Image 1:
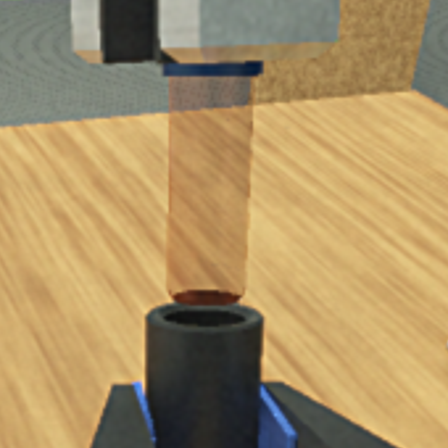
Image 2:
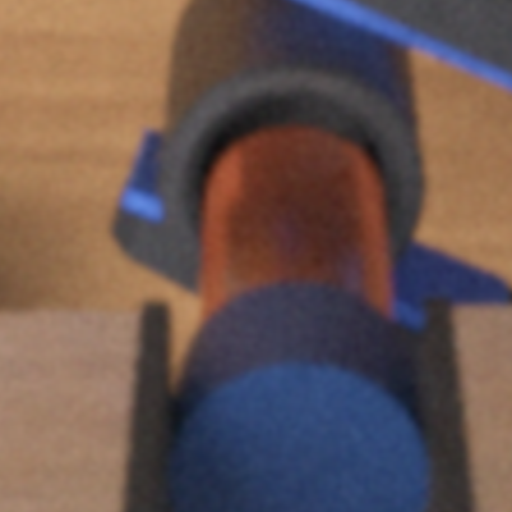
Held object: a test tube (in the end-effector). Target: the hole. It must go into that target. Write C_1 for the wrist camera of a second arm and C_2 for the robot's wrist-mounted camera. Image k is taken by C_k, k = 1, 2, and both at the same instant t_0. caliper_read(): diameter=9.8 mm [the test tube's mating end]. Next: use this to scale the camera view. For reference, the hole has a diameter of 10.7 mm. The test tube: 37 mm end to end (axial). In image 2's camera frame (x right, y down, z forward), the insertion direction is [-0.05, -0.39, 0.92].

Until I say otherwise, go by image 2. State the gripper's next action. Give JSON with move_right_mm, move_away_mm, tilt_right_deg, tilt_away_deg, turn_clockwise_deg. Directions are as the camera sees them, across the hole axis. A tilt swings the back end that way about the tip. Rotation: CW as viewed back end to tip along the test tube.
{"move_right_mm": -0.1, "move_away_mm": 0.0, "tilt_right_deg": 0, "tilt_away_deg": 0, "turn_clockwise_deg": 0}
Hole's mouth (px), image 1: (204, 313)
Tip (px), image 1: (205, 297)
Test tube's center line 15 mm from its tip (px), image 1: (209, 175)
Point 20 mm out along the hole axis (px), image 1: (209, 150)
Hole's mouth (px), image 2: (292, 191)
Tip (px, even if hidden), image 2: (294, 204)
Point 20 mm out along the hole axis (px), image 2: (293, 326)
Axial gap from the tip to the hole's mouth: 2.1 mm
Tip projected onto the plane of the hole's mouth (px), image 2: (294, 191)
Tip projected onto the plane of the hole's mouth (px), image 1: (205, 313)

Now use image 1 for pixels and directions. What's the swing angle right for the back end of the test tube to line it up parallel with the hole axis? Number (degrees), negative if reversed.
0
